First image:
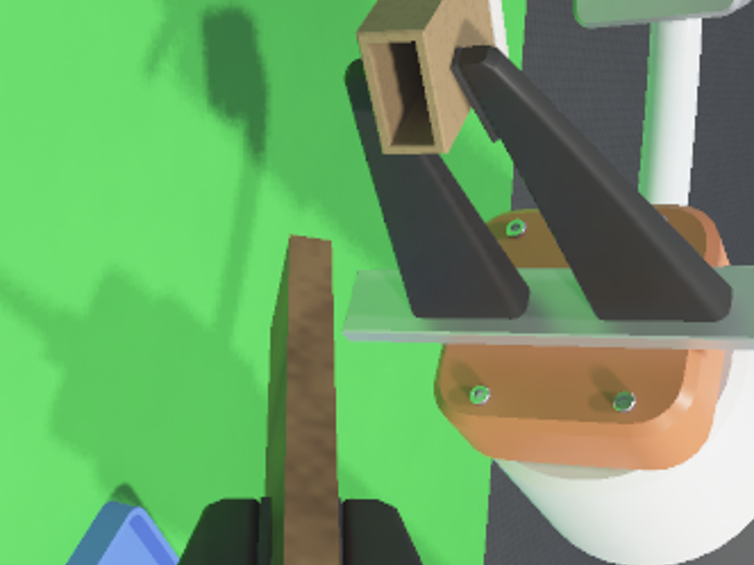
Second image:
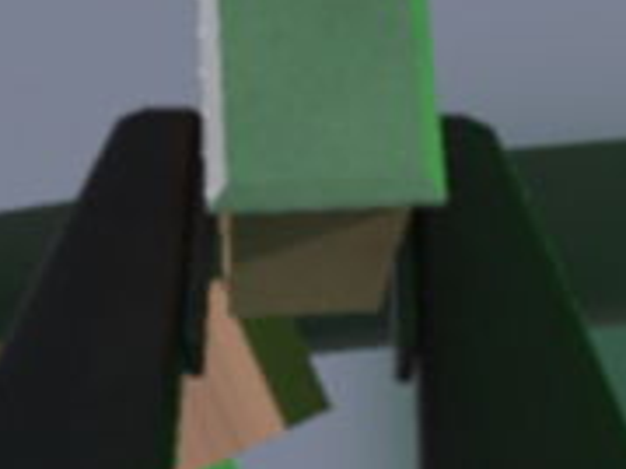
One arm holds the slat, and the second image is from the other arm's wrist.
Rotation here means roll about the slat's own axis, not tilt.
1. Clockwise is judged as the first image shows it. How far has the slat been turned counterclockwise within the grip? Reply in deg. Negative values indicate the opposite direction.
-10
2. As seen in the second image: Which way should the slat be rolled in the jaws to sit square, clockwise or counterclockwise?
clockwise
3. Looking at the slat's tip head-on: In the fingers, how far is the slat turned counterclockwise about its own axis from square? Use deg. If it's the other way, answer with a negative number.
10
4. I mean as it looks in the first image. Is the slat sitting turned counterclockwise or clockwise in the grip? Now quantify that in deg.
clockwise, 10°
